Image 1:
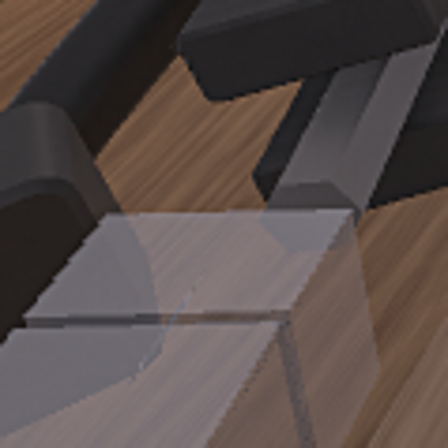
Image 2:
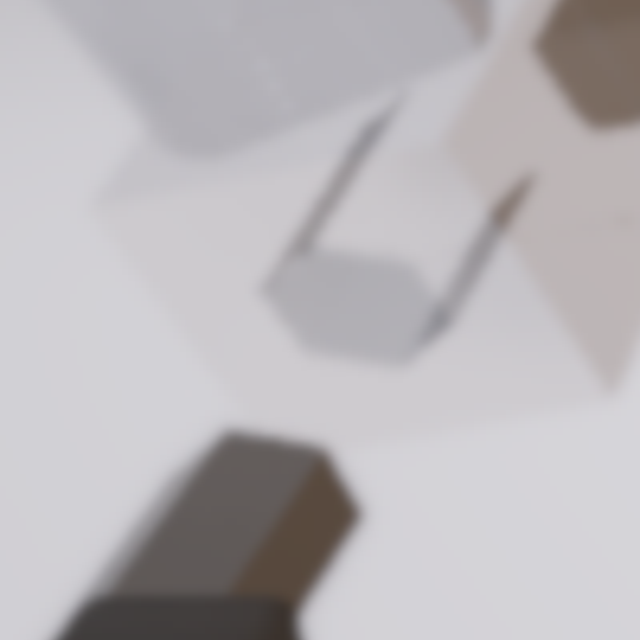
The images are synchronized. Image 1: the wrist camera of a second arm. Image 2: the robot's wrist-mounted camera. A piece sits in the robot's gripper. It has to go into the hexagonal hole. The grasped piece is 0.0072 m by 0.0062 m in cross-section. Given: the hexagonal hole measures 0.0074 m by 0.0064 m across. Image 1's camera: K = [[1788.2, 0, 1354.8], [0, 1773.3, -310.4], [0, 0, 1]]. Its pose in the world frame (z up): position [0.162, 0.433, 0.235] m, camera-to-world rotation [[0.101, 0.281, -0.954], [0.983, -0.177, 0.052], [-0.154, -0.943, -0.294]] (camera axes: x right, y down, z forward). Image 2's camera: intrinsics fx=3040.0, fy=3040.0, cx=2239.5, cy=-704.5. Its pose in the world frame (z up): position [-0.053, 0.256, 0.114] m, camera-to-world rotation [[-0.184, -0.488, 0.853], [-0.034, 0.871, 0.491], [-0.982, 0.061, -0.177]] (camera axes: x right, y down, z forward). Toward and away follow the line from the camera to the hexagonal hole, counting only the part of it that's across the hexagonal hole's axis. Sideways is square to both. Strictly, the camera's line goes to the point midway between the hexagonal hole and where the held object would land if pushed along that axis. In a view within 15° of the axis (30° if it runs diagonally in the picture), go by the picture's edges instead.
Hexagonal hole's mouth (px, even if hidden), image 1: [248, 295]
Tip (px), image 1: [310, 217]
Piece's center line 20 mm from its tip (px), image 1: [383, 68]
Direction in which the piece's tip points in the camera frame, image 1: [0.22, 0.37, -0.90]
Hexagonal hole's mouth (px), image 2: [357, 308]
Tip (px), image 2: [268, 495]
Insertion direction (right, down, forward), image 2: [-0.08, -0.49, 0.87]
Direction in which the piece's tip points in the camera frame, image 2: [-0.07, -0.40, 0.92]
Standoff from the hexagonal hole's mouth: 9 mm
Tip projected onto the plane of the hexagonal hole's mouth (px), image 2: [372, 316]
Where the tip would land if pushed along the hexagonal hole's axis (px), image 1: [257, 299]

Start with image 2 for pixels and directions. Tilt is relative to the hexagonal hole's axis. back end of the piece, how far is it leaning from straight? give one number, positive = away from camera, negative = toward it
-5°

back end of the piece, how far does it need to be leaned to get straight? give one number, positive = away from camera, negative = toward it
+5°

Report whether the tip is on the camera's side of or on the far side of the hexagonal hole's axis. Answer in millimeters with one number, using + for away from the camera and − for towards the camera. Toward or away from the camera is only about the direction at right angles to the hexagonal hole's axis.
0

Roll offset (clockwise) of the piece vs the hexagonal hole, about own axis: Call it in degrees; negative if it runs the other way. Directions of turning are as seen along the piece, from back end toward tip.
0

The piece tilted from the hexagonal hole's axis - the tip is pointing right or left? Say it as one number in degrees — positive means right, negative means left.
4

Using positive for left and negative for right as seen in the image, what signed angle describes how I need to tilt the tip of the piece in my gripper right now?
4°
